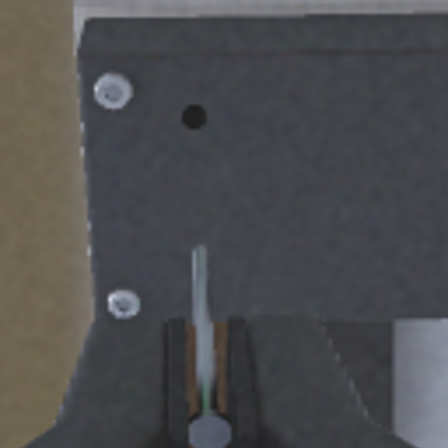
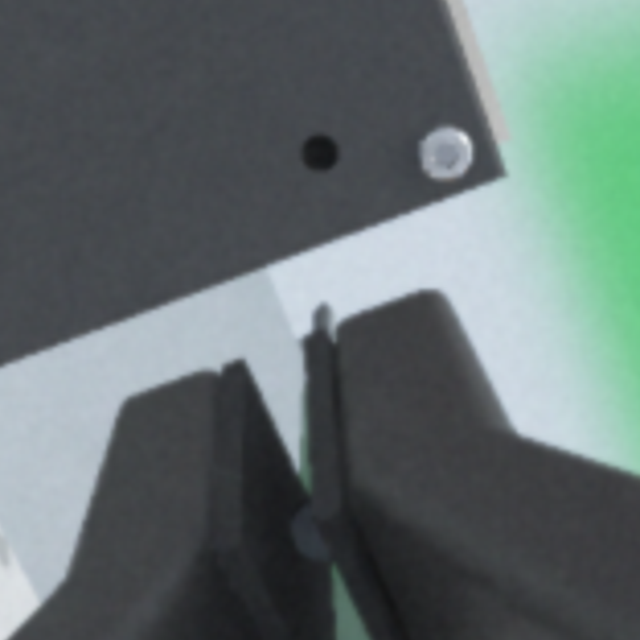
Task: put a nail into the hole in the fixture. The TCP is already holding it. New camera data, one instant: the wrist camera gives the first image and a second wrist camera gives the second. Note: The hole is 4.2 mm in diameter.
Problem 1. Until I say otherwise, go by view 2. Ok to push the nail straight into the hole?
Yes. It's lined up and straight, so guide it straight in.
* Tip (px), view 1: [199, 243]
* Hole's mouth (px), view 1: [194, 117]
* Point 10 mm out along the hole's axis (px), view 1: [195, 141]
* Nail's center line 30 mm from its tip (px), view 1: [206, 382]
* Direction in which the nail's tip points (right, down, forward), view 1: [-0.01, -0.56, 0.83]
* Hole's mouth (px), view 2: [320, 153]
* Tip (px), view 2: [323, 302]
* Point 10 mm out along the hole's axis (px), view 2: [320, 180]
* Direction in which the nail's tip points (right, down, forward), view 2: [0.03, -0.43, 0.90]
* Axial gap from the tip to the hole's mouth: 44 mm
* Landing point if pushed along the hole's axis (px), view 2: [322, 155]
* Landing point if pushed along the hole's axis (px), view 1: [193, 115]
